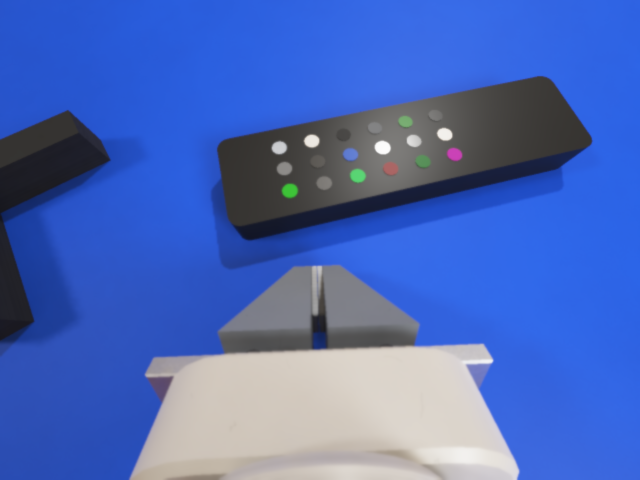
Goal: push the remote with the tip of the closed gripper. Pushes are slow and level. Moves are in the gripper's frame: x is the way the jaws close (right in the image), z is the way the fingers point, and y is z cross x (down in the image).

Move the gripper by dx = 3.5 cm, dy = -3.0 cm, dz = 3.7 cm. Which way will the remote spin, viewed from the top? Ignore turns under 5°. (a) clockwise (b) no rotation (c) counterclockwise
a
